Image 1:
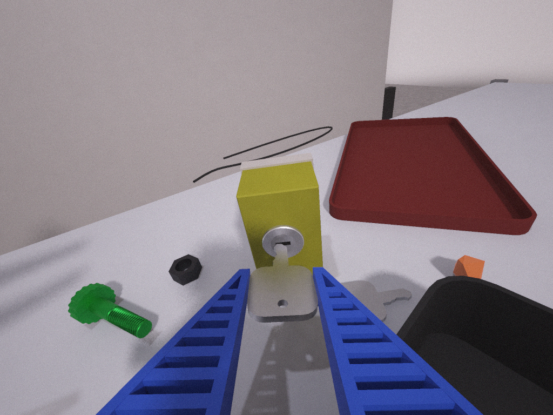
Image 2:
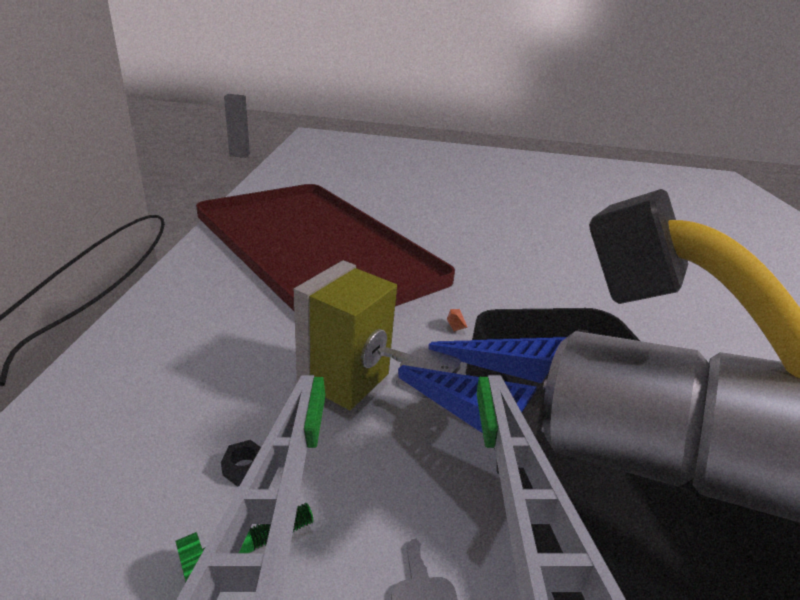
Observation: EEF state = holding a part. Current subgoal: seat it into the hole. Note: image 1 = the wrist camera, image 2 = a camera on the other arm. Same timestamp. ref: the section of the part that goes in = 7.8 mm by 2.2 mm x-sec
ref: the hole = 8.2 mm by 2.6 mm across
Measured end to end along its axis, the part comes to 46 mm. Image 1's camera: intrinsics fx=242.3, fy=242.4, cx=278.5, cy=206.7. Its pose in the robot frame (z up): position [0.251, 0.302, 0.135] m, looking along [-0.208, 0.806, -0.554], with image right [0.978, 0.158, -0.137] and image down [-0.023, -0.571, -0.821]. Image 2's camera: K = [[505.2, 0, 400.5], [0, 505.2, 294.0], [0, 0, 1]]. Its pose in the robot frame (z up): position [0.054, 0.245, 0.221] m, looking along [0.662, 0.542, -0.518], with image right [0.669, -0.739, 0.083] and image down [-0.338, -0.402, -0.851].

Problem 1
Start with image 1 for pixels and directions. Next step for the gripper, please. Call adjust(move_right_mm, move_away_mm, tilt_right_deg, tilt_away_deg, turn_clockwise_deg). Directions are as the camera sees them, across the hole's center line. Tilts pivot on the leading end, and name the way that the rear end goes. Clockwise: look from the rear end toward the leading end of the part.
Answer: adjust(2.2, 1.7, -1, 8, -7)
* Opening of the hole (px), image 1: (283, 243)
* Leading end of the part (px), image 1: (279, 245)
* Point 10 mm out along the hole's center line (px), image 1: (283, 256)
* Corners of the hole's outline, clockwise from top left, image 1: (275, 242), (290, 241), (290, 244), (276, 246)
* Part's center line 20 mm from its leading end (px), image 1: (280, 270)
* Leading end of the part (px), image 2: (378, 350)
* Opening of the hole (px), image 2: (375, 349)
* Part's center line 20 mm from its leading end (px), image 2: (409, 359)
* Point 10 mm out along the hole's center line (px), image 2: (390, 356)
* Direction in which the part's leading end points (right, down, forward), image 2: [-0.87, -0.20, 0.45]
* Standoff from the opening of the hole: 3.2 mm
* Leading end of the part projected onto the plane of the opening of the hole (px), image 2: (374, 348)
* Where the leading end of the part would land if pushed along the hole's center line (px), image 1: (279, 241)
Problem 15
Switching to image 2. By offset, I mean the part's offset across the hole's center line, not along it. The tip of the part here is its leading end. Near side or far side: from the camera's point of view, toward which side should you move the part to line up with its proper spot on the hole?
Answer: Far side
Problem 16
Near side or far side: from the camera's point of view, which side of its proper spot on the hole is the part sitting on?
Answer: Near side
